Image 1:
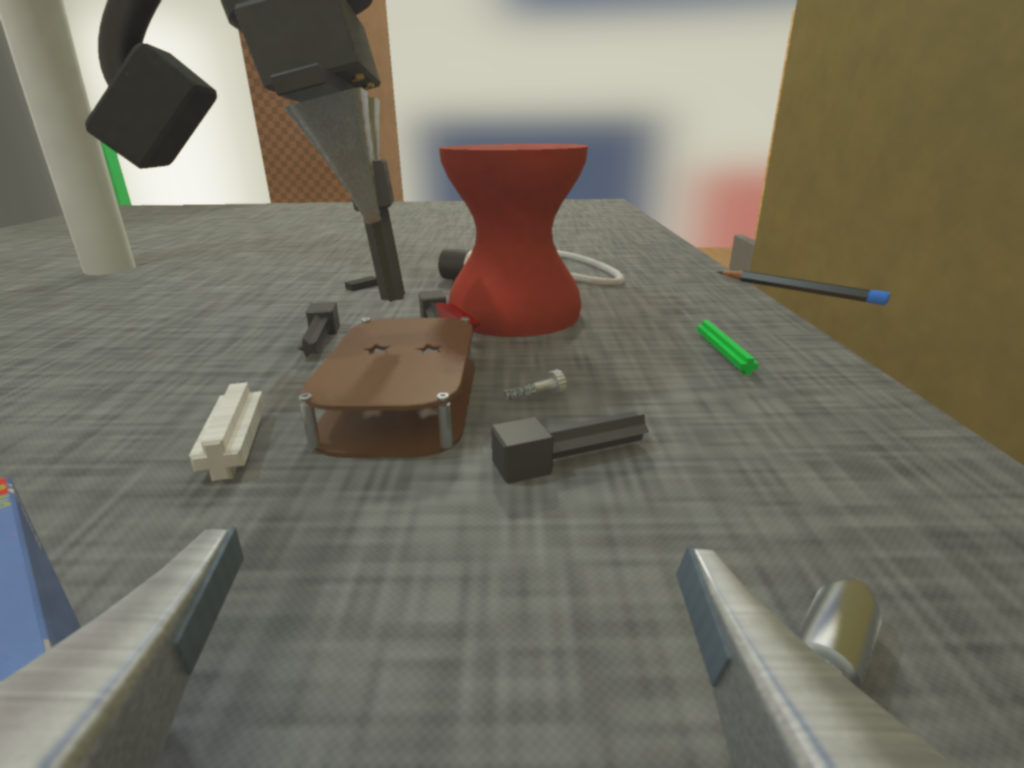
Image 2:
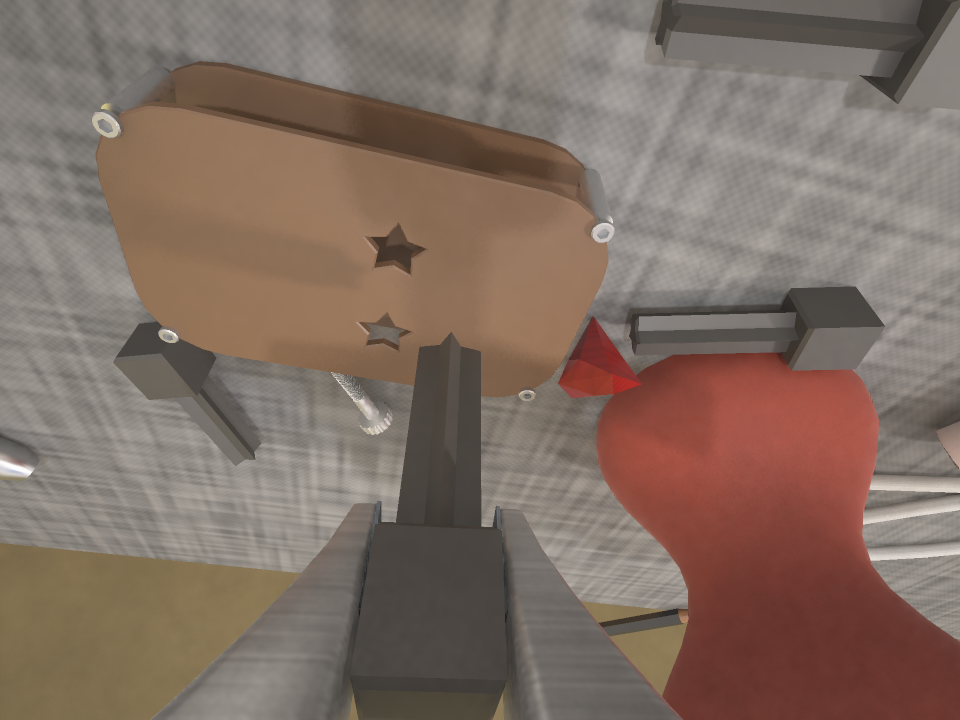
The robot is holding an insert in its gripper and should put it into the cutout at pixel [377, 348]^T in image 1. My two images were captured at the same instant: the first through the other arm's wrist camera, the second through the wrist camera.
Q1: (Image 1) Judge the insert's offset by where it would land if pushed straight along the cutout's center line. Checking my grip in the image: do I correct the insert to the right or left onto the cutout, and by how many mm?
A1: Left, 10.8 mm
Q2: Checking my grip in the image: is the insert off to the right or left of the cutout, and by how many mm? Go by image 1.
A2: Right, 10.8 mm
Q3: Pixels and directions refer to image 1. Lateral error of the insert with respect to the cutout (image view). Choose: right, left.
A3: Right
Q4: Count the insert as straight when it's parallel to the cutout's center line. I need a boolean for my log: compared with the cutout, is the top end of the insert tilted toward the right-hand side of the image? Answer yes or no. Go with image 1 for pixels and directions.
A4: no
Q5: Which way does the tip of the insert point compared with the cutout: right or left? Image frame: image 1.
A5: Right
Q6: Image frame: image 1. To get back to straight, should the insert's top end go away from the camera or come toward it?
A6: Toward
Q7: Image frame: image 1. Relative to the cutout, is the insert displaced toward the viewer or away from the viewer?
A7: Away from the viewer
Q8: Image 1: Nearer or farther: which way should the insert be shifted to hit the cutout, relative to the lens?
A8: Nearer
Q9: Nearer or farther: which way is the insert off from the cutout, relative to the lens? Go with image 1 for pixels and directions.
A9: Farther
